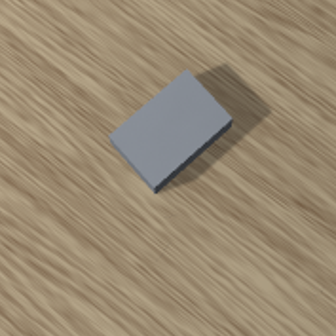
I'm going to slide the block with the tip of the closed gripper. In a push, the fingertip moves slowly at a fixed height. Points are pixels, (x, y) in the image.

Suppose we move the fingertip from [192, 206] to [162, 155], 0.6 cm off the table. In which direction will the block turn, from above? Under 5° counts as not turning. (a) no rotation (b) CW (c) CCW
b
